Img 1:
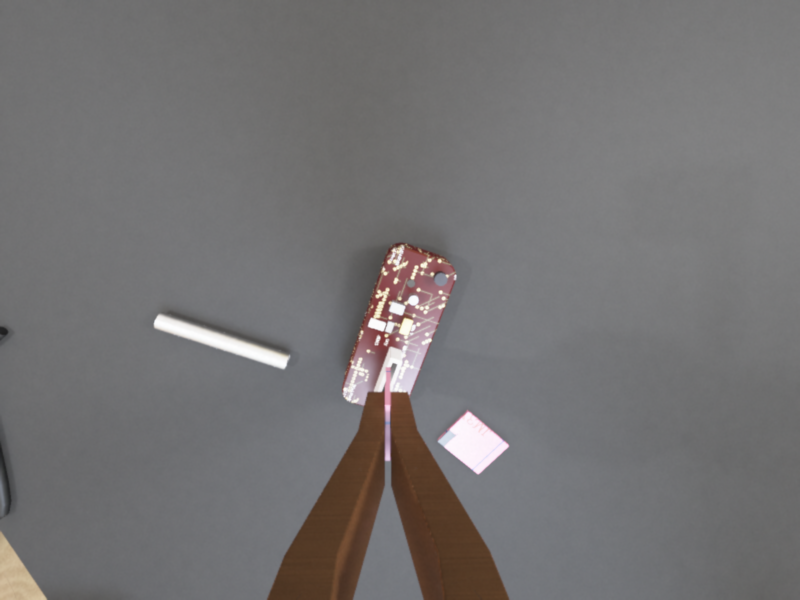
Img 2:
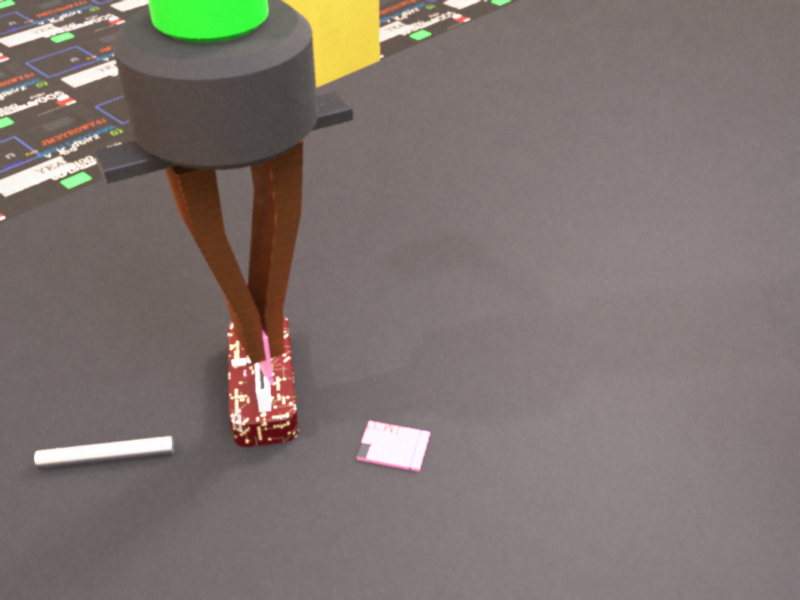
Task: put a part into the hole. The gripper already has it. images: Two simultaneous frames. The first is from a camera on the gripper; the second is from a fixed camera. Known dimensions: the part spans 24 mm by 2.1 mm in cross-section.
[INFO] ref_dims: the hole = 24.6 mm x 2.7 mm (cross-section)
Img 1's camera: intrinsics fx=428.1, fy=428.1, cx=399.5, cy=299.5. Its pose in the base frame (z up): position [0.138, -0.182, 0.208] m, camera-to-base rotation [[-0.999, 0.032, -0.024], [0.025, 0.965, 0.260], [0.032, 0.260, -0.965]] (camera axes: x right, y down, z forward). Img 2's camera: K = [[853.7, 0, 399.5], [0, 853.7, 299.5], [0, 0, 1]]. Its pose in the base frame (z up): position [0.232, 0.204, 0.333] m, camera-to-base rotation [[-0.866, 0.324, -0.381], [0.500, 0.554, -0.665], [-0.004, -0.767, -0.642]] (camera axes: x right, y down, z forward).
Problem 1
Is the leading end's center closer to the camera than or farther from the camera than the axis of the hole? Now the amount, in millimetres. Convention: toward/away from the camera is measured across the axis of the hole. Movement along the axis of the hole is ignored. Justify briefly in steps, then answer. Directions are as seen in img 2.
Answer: Img 2: leading end at (262, 368), hole at (261, 372)
Img 1: leading end at (388, 391), hole at (386, 386)
Let g be the gap along the axis, d the offset away from img 2's camera, and s the offset to the right in img 2
s ≈ 0.9 mm
In img 2 it looks 1.7 mm out along the axis: 0.72 g + 0.69 d = 1.7
In img 1 it looks 1.8 mm out along the axis: 0.45 g - 0.86 d + 0.24 s = 1.8
Solving: g = 2.7 mm, d = -0.4 mm
So: Closer, 0.4 mm
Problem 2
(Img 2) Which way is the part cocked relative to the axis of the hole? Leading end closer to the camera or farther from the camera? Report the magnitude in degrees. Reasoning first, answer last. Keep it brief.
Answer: Leading end at (262, 368)
10 mm back along its center line: (260, 354)
If it were straight, that would be at (260, 354)
The difference has a component of 0.5 px closer to the camera
At about 1.39 px/mm, that's 0.5 / 1.39 = 0.4 mm
Its tail end leans asin(0.4 / 10) = 2° that way, so its leading end points farther from the camera
So: Farther, 2°
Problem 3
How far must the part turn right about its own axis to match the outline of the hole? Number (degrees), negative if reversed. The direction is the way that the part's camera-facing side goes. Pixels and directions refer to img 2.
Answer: -19
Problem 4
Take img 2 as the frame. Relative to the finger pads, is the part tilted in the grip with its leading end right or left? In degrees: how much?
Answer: Hard to tell from this view: somewhere between 20° left and 9° right. A closer look or another angle would help.
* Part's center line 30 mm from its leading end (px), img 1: (387, 430)
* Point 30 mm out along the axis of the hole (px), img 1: (386, 422)
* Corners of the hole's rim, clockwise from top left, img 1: (392, 362), (398, 363), (380, 411), (374, 409)
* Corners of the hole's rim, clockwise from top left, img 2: (257, 355), (263, 355), (265, 389), (259, 390)
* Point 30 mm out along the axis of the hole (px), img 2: (254, 327)
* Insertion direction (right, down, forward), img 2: [0.00, 0.77, 0.64]
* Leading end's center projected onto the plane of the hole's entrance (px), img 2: (263, 372)
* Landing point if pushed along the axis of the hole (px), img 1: (388, 388)
